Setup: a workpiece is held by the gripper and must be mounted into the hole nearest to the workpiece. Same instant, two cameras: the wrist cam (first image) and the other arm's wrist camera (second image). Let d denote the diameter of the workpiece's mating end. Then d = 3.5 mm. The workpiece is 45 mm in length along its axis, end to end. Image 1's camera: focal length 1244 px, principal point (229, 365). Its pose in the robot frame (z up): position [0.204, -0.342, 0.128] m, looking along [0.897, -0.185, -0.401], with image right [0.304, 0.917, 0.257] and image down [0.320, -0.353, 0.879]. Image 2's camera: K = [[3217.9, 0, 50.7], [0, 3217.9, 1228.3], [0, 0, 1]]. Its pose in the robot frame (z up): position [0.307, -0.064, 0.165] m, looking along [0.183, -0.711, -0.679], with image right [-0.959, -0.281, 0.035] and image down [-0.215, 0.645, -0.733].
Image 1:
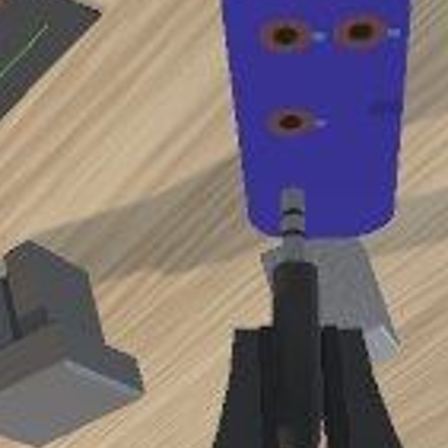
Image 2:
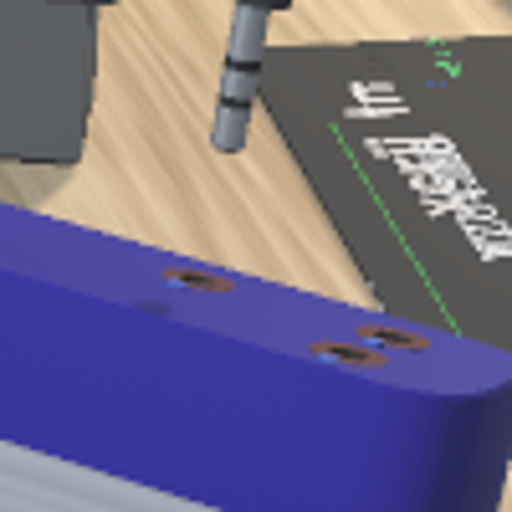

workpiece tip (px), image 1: (292, 190)
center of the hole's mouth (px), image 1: (290, 122)
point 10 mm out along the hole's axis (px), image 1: (291, 176)
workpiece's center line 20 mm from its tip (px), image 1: (295, 307)
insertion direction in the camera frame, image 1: [0.00, -0.92, 0.40]
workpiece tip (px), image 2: (226, 150)
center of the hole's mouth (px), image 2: (198, 280)
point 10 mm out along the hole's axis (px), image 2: (216, 178)
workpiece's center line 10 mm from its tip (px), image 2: (246, 44)
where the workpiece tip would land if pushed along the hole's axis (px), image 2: (201, 281)
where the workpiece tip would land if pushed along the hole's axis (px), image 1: (290, 120)
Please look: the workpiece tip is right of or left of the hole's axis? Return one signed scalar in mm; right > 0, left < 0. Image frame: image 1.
0
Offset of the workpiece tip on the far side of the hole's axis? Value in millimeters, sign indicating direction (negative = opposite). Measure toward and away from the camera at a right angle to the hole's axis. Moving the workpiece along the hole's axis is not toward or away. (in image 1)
0
